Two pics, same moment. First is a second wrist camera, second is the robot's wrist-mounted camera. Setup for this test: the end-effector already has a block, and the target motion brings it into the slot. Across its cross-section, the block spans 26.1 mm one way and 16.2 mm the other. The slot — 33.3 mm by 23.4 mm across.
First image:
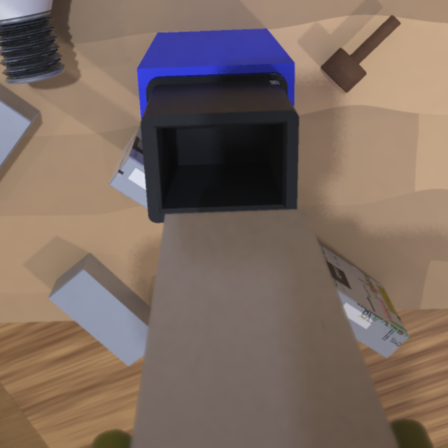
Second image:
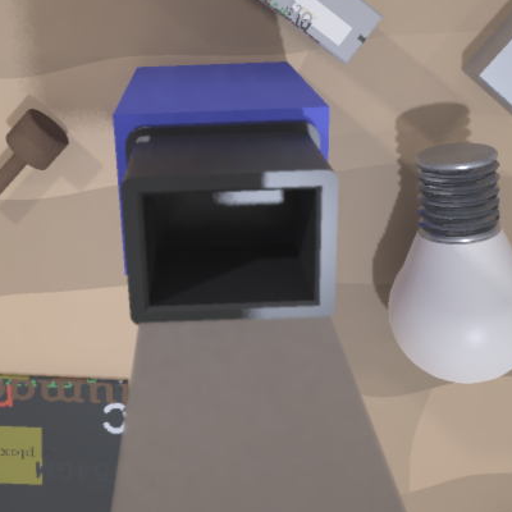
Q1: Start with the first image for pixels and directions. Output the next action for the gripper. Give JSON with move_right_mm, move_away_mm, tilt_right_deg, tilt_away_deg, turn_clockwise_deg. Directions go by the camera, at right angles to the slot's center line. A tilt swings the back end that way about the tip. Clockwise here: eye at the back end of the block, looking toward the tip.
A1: {"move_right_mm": -1.6, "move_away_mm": 0.8, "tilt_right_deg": 0, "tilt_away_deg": 0, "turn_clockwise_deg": 0}
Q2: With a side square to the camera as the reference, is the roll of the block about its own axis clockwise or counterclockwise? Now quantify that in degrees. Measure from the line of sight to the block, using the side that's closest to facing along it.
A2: 4 degrees clockwise
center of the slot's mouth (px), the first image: (221, 168)
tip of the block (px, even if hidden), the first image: (235, 248)
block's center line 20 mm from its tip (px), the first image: (242, 314)
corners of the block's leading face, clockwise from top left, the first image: (168, 215), (301, 210), (299, 279), (173, 283)
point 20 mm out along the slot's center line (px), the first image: (223, 201)
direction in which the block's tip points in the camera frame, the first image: [-0.01, -0.34, 0.94]
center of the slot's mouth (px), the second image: (231, 251)
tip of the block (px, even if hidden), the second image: (235, 369)
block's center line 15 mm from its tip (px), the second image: (242, 434)
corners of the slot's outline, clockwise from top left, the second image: (141, 196), (317, 190), (315, 302), (149, 308)
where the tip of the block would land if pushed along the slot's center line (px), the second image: (223, 255)
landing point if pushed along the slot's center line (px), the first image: (226, 165)
